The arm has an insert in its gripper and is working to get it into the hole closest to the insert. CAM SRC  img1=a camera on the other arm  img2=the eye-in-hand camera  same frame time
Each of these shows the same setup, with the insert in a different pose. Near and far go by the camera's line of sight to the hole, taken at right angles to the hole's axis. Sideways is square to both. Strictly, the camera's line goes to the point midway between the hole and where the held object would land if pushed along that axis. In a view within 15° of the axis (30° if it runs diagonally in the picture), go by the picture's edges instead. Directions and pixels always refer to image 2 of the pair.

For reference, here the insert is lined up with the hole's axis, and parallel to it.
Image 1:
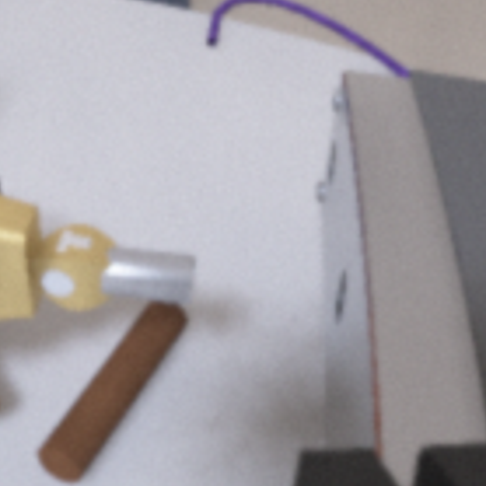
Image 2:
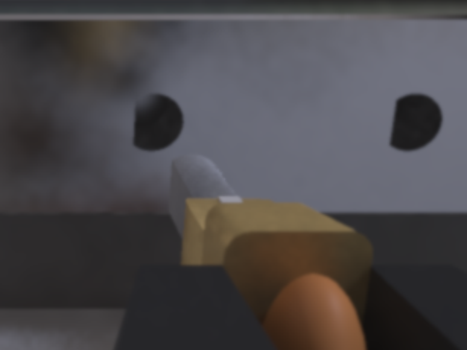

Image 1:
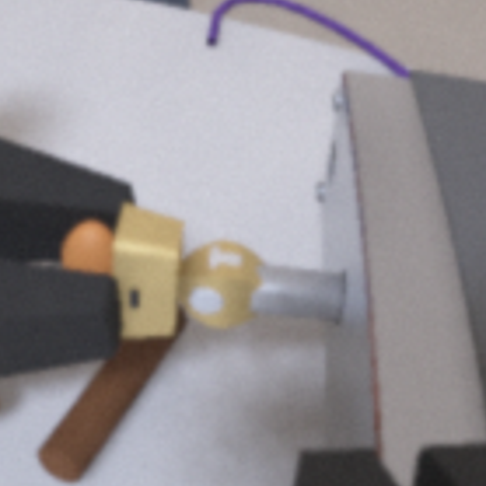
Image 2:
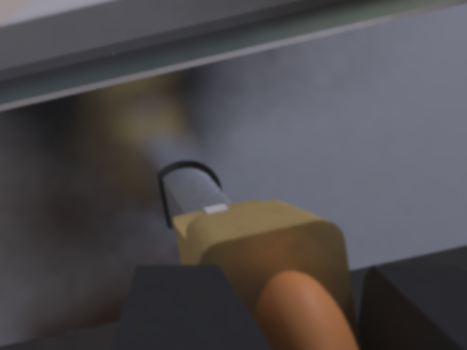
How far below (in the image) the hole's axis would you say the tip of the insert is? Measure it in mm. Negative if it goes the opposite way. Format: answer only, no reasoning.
+0.3
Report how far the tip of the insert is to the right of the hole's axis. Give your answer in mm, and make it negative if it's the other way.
0.0
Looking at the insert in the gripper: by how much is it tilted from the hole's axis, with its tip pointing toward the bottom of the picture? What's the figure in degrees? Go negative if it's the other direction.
0

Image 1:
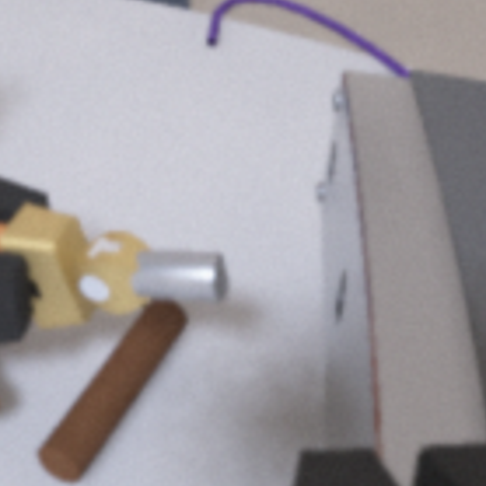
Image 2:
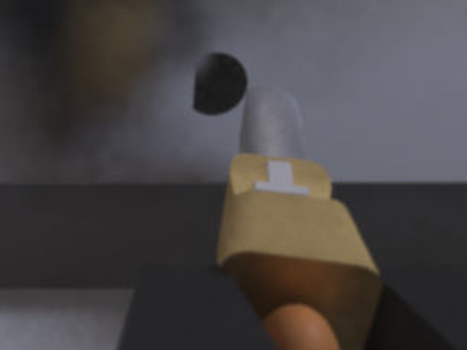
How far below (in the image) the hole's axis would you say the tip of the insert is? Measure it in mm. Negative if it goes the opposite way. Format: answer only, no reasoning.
-2.2
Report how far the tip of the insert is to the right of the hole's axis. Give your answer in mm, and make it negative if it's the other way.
+0.8
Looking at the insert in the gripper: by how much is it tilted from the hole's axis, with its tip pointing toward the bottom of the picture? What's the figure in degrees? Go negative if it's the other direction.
-16

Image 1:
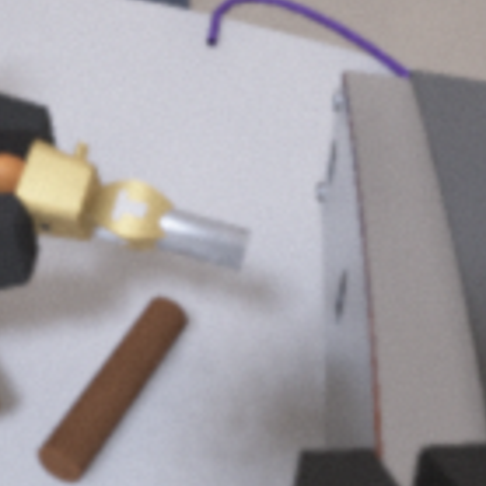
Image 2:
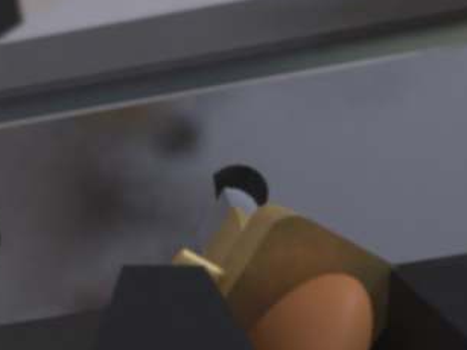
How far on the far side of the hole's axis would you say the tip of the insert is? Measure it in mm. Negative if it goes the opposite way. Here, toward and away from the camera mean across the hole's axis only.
-6.5
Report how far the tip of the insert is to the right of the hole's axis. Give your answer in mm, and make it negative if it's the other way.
-3.1
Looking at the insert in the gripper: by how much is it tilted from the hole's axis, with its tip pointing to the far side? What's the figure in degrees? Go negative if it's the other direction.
+9
